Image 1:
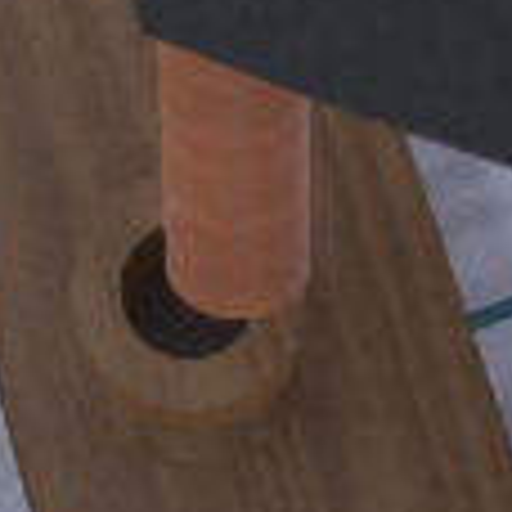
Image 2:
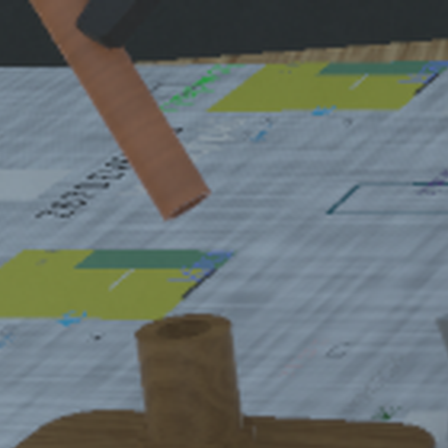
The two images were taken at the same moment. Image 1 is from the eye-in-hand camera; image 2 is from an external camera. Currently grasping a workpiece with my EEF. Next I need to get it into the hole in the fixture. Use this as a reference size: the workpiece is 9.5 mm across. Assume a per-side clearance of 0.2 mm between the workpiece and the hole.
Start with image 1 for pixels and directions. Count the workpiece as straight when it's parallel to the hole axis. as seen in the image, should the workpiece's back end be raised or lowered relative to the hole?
it should be lowered.

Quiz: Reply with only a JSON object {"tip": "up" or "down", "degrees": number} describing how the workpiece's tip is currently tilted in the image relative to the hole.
{"tip": "down", "degrees": 34}

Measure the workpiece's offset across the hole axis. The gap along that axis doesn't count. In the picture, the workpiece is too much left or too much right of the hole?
Too much right

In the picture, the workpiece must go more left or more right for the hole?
More left

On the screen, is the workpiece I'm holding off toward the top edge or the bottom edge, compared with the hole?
bottom

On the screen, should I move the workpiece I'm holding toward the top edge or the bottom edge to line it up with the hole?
top

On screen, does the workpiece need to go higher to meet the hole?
Yes
